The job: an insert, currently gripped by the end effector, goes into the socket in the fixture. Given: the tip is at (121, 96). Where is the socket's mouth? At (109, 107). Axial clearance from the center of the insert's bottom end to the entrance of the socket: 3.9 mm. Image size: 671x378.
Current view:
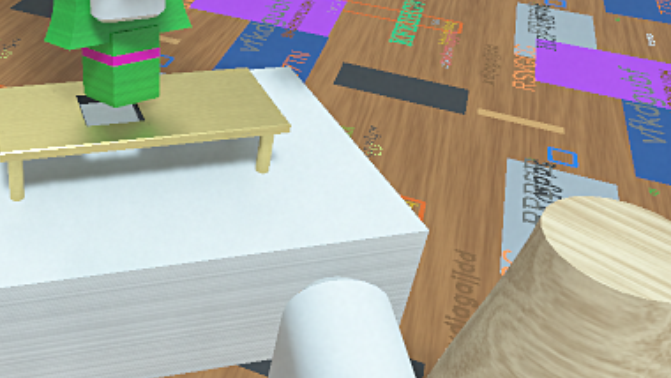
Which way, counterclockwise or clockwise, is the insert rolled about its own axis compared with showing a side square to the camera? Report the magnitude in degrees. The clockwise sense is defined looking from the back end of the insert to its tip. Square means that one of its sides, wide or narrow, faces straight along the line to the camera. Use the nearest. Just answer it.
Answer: counterclockwise, 34.4°
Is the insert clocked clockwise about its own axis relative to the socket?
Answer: no
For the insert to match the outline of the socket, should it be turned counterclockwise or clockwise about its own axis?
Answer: clockwise
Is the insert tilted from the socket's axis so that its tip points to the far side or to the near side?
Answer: near side
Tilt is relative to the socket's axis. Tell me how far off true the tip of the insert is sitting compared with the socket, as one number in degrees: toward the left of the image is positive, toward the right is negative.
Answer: -3.3°
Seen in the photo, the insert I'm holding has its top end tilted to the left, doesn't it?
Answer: Yes
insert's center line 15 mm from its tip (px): (120, 54)
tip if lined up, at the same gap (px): (109, 98)
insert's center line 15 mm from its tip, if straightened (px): (123, 58)
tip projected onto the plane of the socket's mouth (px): (121, 106)
